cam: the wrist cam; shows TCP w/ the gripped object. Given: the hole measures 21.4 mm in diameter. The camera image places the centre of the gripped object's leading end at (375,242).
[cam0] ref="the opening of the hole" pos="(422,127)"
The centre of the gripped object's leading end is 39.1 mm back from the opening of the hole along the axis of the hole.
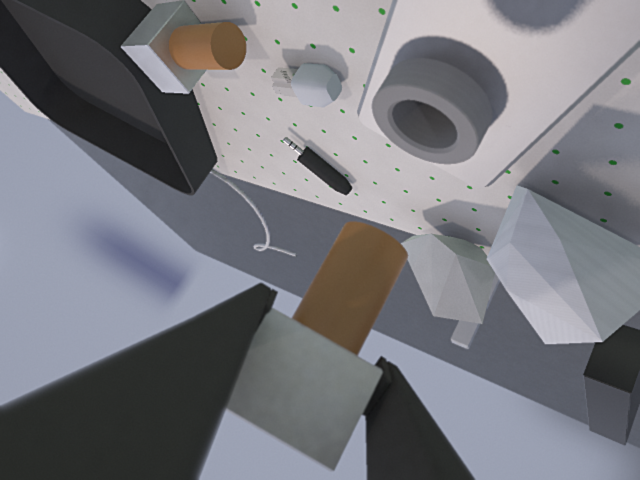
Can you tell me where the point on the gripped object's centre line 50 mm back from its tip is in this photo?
(286,406)
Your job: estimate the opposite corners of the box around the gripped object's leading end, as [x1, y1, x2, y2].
[343, 221, 408, 261]
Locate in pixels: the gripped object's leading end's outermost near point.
(382,230)
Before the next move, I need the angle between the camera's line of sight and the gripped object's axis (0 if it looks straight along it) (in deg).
69.4°
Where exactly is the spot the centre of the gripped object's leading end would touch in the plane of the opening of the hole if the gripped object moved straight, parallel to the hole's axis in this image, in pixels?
(434,135)
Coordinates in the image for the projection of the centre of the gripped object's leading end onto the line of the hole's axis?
(361,233)
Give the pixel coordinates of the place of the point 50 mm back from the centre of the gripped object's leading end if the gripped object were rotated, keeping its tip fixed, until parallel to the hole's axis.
(284,405)
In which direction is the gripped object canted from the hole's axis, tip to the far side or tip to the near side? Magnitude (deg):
far side, 0.6°
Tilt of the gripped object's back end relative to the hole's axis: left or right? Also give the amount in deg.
right, 0.8°
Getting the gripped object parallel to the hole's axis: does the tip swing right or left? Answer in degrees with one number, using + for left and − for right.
-0.8
